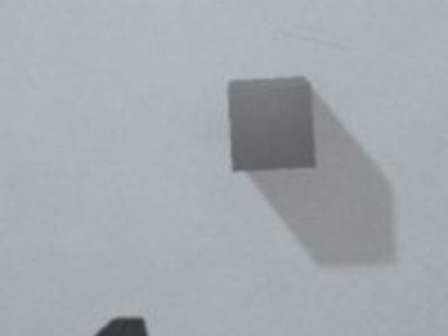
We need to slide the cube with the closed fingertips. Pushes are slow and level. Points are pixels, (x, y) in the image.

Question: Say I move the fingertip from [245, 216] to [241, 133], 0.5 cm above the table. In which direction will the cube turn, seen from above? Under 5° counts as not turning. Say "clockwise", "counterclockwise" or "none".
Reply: clockwise

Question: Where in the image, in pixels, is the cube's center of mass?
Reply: [269, 121]
